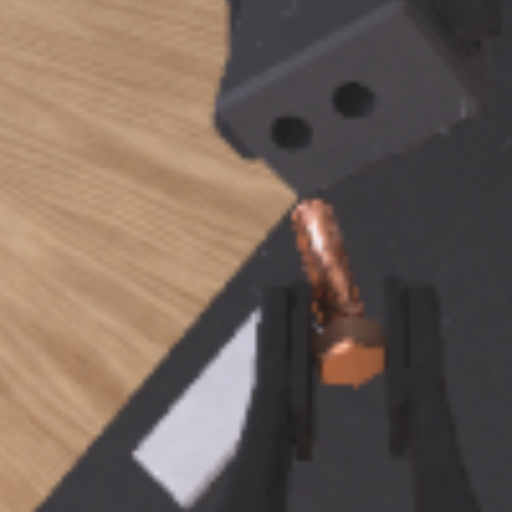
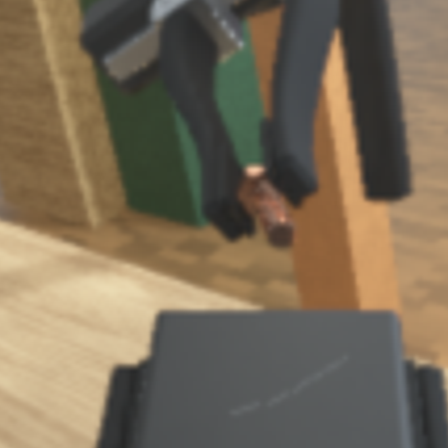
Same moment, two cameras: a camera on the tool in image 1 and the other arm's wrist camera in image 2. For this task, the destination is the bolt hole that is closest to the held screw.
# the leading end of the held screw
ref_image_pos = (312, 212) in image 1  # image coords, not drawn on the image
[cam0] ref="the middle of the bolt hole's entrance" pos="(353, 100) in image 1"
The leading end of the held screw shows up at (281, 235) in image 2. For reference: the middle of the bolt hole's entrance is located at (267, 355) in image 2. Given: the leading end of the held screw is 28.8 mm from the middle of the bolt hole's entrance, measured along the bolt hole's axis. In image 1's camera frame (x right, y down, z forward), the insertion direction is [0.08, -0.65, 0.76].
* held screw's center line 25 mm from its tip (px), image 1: (349, 350)
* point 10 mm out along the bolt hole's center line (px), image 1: (348, 139)
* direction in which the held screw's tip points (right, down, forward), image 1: [-0.22, -0.70, 0.68]
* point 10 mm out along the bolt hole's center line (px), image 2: (269, 316)
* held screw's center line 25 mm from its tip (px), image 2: (262, 190)
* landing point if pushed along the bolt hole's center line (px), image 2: (278, 340)
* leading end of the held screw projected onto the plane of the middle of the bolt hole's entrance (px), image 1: (331, 91)
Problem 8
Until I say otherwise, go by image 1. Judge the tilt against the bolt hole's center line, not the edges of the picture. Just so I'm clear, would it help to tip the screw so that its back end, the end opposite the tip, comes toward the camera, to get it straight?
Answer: Yes
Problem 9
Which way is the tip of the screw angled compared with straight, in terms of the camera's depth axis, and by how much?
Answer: Toward the camera, 3°
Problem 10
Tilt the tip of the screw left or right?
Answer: Right
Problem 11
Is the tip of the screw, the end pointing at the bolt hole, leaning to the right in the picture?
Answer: No
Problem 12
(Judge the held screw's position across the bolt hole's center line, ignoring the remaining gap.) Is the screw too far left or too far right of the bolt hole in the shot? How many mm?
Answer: Left, 3.8 mm
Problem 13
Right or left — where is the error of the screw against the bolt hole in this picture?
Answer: Left
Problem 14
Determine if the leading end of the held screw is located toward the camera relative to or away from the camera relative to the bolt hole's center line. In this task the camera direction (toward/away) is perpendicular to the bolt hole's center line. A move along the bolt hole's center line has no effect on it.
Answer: toward
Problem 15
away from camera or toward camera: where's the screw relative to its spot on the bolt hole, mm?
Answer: toward camera, 1.2 mm
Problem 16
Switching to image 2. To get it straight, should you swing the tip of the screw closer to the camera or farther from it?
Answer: farther
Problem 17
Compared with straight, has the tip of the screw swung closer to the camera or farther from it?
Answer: closer
